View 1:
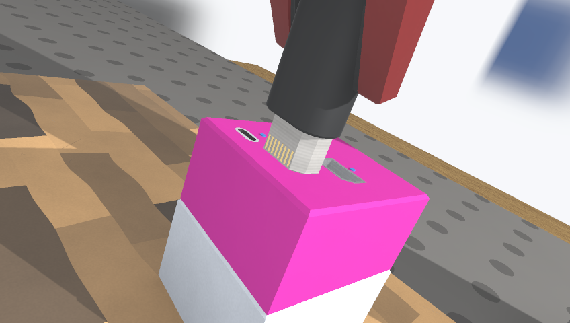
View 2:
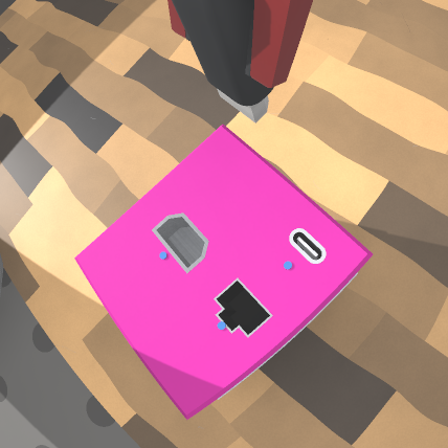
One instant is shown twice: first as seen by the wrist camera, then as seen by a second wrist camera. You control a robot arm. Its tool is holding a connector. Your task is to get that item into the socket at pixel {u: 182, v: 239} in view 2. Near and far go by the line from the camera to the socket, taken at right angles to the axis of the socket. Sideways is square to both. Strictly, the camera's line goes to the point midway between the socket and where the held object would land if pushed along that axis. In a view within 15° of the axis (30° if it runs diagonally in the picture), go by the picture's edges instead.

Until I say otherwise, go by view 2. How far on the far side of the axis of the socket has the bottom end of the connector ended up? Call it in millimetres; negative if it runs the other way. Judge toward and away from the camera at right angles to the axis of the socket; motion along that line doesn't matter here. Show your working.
View 2: tip at [246, 101], socket at [182, 239]
View 1: tip at [287, 159], socket at [339, 170]
Let g be the gap along the axis, d the offset away from view 2's camera, and s the offset to the right in view 2
s ≈ 32.8 mm
In view 2 it looks 7.7 mm out along the axis: 0.4 g + 0.83 d - 0.4 s = 7.7
In view 1 it looks -2.3 mm out along the axis: 0.94 g - 0.25 d - 0.22 s = -2.3
Solving: g = 10.5 mm, d = 20.0 mm
Answer: 20.0

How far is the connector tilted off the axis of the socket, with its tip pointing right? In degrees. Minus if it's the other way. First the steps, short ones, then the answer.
Tip at [246, 101]
30 mm back along its center line: [219, 16]
If it were straight, that would be at [219, 16]
The difference has a component of 0.0 px left
At about 4.83 px/mm, that's 0.0 / 4.83 = 0.0 mm
Its tail end leans asin(0.0 / 30) = 0° that way
Answer: 0

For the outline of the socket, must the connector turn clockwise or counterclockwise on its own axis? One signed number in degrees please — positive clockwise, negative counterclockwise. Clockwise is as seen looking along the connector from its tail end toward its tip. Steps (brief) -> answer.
Across its tip, its midline runs from [237, 109] to [256, 92]
Matched to the socket, that would run from [237, 109] to [256, 92]
So it's rolled about 0°
Answer: 0

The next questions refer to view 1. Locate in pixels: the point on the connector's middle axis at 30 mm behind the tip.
[338, 22]

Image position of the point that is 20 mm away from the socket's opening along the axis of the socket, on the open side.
[364, 112]

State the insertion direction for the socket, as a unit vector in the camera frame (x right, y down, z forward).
[-0.32, 0.88, 0.36]

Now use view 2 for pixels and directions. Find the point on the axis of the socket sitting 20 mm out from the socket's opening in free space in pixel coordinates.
[152, 216]

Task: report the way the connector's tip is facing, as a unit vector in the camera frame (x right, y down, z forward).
[0.32, 0.48, 0.82]

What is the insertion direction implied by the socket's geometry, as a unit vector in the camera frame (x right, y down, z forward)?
[0.32, 0.48, 0.82]

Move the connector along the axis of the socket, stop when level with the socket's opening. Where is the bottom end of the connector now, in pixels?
[253, 121]

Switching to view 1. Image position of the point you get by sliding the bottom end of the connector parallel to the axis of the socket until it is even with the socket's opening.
[272, 198]

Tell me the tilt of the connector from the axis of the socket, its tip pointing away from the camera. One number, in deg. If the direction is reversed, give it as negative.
0
